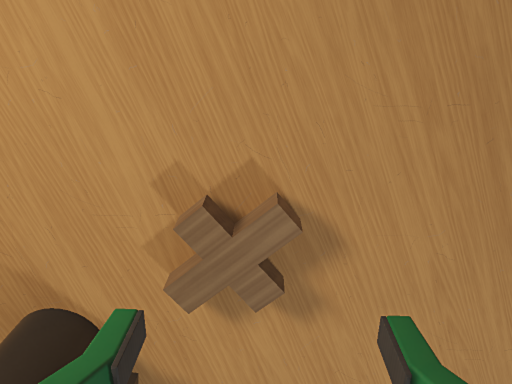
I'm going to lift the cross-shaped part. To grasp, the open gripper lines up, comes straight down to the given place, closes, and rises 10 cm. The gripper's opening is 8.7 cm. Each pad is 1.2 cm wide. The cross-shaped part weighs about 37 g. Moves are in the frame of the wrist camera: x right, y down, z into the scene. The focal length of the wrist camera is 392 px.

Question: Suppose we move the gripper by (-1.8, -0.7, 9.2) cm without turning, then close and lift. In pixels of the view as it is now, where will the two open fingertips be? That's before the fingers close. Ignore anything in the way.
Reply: (158, 261) and (301, 264)

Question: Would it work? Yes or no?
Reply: Yes

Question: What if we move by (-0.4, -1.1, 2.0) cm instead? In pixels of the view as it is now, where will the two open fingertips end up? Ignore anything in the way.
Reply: (149, 281) and (354, 286)

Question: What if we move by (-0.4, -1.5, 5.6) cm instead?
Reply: (168, 257) and (337, 261)

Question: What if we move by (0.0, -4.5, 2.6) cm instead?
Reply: (161, 201) and (360, 205)
